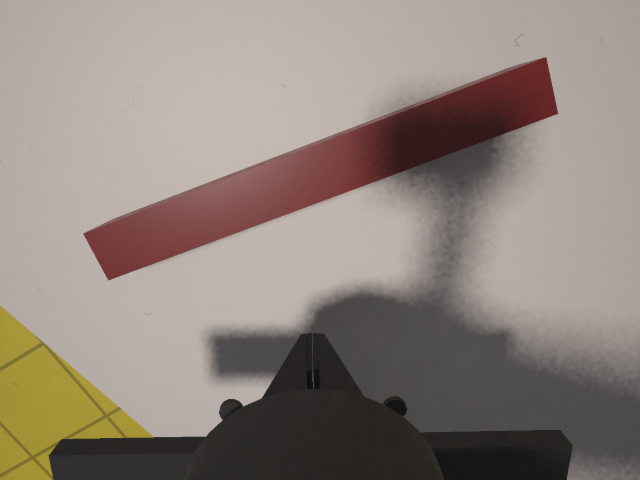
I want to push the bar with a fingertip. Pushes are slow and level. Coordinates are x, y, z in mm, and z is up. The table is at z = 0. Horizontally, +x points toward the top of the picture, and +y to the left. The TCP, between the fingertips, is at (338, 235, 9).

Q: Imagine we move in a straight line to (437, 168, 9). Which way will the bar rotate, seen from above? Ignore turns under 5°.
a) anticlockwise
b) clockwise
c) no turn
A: a

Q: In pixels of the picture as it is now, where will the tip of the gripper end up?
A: (530, 49)

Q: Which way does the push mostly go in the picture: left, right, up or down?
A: up
